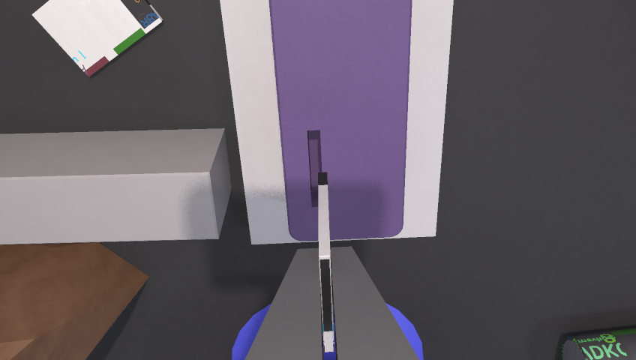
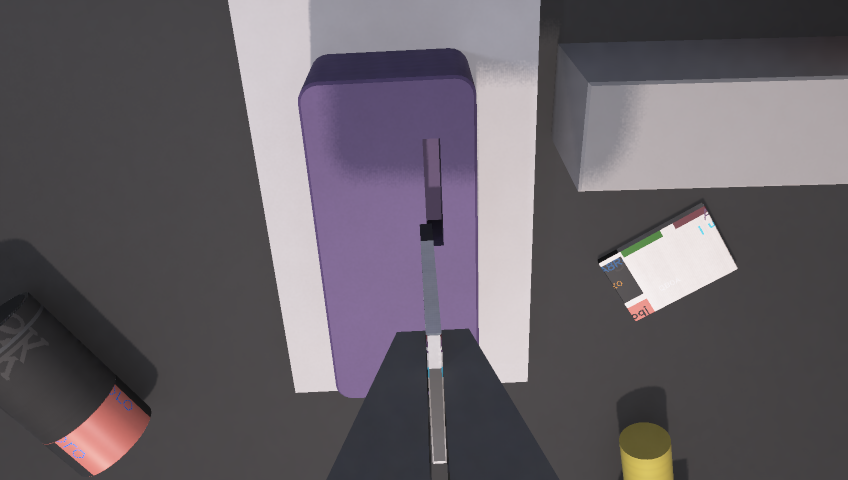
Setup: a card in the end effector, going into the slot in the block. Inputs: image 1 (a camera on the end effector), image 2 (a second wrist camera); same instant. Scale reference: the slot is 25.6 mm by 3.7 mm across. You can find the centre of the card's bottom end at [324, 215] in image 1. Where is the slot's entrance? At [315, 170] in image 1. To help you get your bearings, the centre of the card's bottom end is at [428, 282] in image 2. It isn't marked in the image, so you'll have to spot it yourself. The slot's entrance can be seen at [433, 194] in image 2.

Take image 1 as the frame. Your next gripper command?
Shift the card 2.0 mm left and 3.3 mm to the far side. Then guide it straight in.
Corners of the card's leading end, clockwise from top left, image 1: [318, 172], [327, 171], [330, 255], [322, 255]
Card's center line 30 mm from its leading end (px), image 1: [326, 300]
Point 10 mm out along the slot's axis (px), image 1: [316, 186]
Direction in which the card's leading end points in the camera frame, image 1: [0.00, -0.48, 0.88]
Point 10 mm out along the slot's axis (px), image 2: [435, 215]
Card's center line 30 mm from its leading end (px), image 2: [436, 393]
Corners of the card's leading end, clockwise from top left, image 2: [419, 223], [431, 223], [436, 335], [425, 336]
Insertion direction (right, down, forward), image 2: [-0.02, -0.48, 0.88]
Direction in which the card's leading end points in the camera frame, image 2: [-0.03, -0.48, 0.88]
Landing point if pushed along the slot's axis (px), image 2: [425, 208]
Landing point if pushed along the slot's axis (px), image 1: [322, 159]
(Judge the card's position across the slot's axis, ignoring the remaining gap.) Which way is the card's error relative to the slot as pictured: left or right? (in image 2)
Left
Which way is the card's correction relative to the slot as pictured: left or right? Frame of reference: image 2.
Right
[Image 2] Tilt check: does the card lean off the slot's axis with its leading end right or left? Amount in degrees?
Left, 1°
